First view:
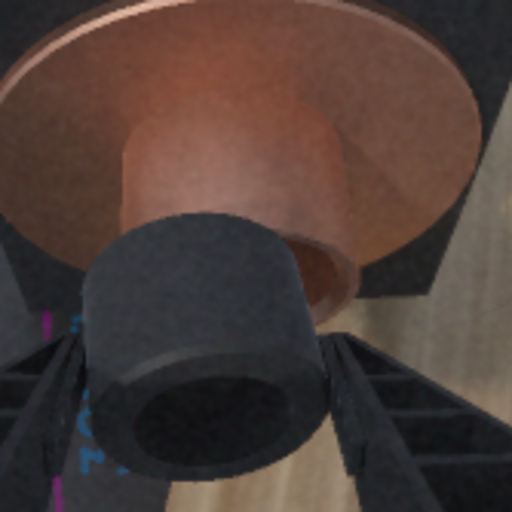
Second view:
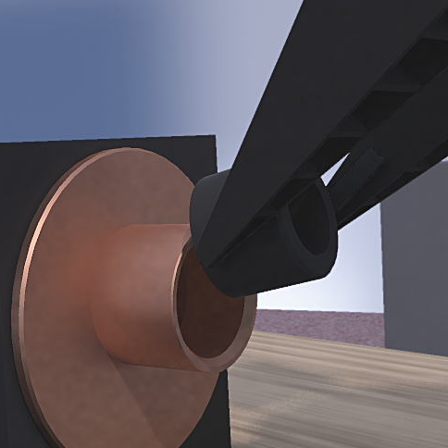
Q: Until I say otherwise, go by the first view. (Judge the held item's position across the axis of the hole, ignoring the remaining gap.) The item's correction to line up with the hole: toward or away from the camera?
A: Away
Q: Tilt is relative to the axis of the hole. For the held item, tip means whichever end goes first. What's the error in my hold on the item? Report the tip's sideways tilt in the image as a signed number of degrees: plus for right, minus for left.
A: -6°
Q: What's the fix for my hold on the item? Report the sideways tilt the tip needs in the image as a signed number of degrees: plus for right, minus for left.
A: 6°
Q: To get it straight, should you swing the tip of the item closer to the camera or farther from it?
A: closer
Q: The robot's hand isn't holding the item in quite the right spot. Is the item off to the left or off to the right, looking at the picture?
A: It's off to the left.
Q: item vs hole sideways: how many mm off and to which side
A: 8 mm, left
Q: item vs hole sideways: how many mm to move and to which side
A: 8 mm, right
